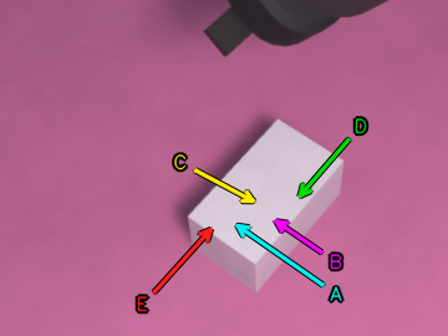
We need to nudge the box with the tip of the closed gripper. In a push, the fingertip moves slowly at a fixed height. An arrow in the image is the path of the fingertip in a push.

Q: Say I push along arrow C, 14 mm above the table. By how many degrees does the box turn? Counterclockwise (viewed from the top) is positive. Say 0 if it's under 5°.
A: 0
